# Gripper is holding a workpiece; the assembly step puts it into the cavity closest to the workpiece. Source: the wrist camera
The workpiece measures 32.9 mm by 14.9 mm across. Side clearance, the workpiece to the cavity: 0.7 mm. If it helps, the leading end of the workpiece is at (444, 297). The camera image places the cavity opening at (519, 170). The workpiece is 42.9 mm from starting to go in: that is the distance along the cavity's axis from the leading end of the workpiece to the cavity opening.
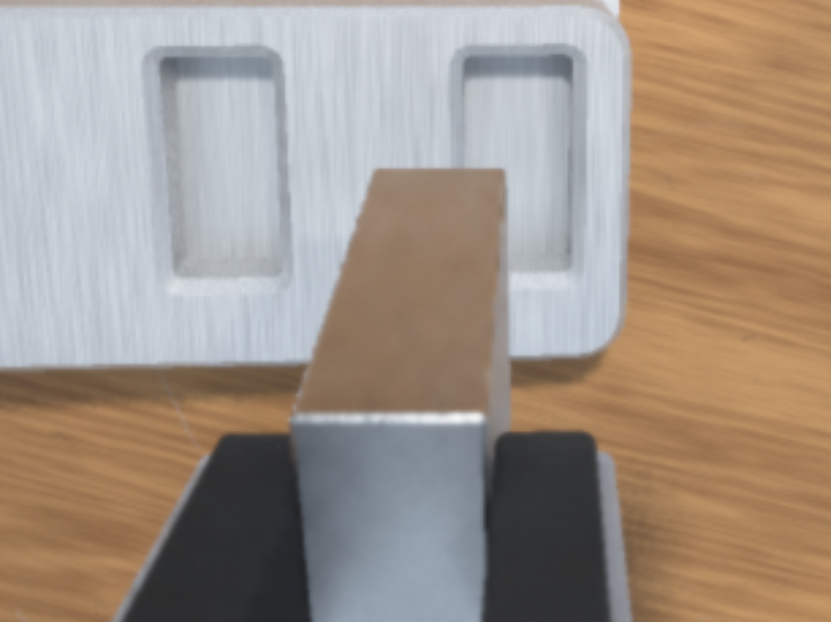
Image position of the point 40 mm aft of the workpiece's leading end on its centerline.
(405, 539)
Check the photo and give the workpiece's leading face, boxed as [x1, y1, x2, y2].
[375, 170, 507, 414]
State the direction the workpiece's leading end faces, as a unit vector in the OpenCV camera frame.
[-0.01, -0.36, 0.93]
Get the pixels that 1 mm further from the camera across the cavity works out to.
6.4
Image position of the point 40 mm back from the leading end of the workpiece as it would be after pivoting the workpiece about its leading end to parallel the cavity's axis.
(430, 480)
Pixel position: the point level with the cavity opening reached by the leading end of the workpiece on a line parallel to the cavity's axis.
(452, 188)
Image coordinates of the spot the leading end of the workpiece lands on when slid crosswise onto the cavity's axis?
(531, 273)
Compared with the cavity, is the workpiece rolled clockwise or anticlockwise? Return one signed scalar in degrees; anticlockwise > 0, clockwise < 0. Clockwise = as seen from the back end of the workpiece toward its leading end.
1
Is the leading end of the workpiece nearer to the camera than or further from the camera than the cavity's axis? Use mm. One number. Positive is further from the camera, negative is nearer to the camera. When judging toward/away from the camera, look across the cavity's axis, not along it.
2.7
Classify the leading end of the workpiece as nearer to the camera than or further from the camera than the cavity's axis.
Further
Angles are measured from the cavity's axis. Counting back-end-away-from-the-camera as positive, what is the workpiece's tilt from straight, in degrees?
8 degrees
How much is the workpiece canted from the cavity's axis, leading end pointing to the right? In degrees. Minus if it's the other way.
3
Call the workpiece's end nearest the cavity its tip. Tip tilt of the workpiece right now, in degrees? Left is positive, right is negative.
-3°
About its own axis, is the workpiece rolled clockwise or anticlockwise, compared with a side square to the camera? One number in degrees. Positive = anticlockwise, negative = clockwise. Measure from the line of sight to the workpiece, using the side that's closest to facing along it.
10
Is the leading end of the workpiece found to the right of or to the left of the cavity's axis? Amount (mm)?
Left, 10.0 mm
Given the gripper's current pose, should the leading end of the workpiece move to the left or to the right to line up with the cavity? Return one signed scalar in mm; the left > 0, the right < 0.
-10.0
